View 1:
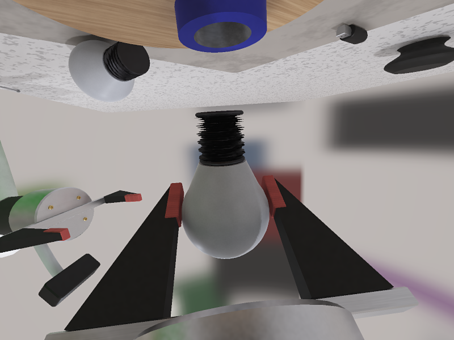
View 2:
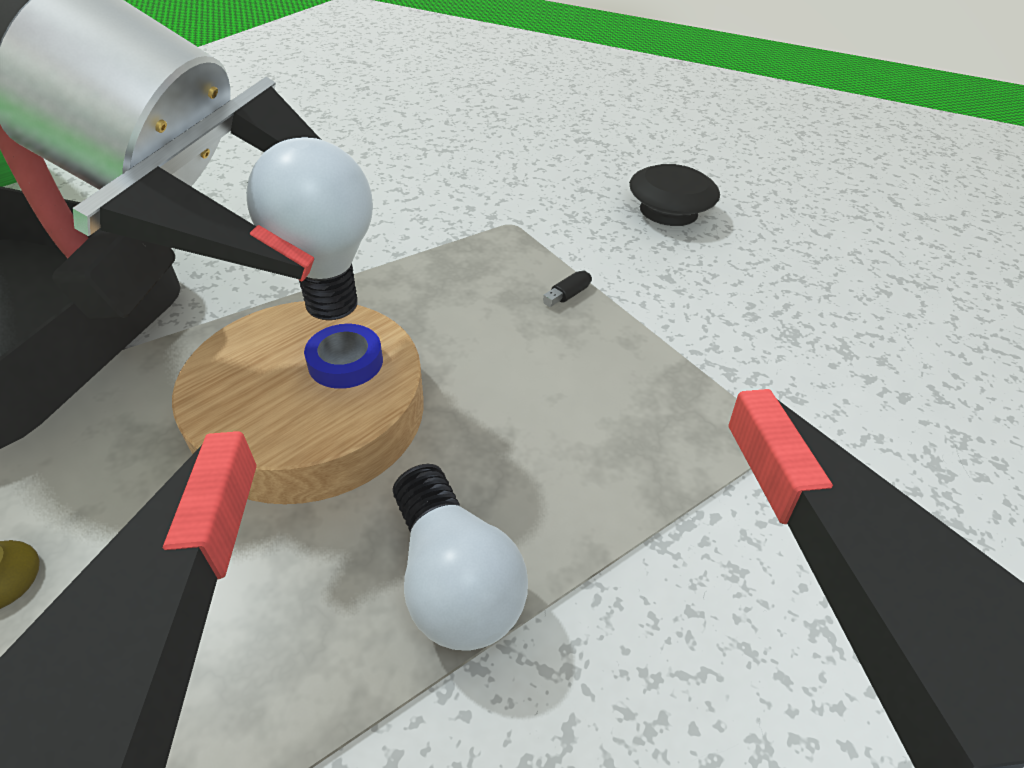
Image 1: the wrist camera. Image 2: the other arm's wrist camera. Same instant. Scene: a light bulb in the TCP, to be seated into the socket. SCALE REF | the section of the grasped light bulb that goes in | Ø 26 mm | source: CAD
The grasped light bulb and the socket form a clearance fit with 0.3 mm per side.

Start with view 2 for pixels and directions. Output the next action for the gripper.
Shift the light bulb 1 mm right and 5 mm to the far side. Then guide it straight in.
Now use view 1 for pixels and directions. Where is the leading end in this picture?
[219, 111]
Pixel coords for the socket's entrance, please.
[222, 36]
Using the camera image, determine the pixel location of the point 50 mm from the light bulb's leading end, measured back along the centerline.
[224, 200]
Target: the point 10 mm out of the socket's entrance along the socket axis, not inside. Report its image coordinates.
[224, 60]
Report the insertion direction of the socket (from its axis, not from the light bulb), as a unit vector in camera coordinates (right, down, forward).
[-0.08, -0.97, -0.25]
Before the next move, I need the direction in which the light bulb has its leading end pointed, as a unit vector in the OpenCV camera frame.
[-0.05, -0.96, -0.27]
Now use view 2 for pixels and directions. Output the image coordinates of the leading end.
[332, 304]
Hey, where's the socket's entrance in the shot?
[342, 347]
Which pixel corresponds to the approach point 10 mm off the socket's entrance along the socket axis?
[339, 333]
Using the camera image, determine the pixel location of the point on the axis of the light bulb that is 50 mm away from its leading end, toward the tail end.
[314, 216]
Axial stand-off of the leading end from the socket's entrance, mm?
33 mm
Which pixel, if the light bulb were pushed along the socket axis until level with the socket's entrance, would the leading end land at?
[342, 353]
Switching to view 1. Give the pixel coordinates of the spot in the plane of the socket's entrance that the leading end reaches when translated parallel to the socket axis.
[212, 39]
